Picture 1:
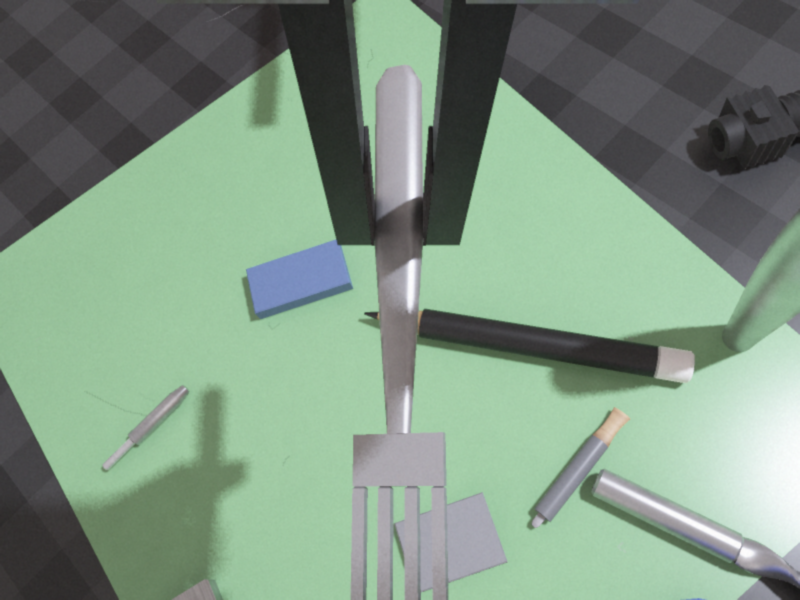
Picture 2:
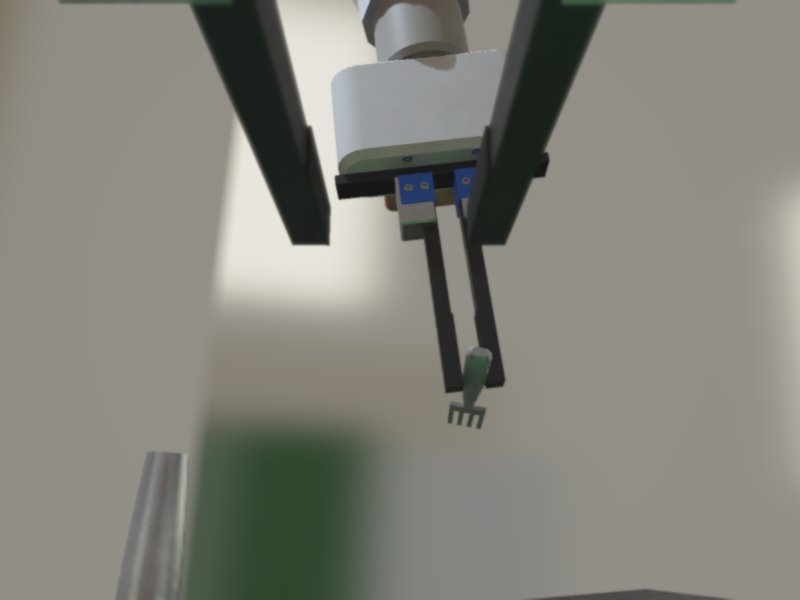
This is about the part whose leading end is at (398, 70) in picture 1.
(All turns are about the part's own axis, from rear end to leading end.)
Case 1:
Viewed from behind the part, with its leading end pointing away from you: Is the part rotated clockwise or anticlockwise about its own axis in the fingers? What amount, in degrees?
anticlockwise, 18 deg
